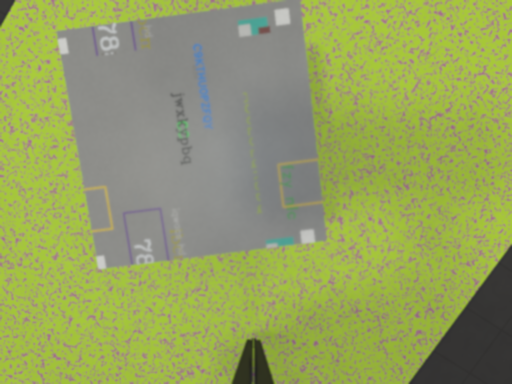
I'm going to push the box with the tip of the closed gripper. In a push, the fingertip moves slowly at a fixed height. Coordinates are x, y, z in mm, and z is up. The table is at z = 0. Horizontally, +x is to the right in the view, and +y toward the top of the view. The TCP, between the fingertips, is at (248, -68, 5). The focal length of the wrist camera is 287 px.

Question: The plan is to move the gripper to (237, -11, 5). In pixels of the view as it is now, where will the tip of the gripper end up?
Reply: (225, 207)

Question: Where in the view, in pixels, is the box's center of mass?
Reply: (207, 144)

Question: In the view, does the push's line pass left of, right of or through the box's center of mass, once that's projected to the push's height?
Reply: Through it

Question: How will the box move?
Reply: It slides along with almost no turn.
